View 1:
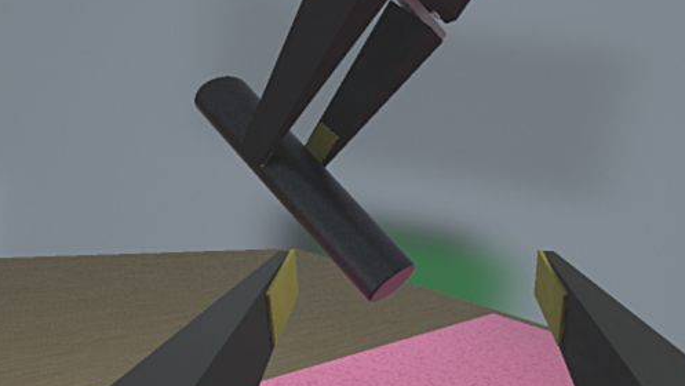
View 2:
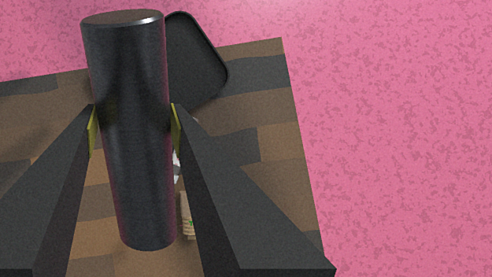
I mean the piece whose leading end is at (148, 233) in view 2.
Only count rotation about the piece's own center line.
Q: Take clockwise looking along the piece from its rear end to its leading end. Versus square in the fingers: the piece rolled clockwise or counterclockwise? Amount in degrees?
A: 5° clockwise
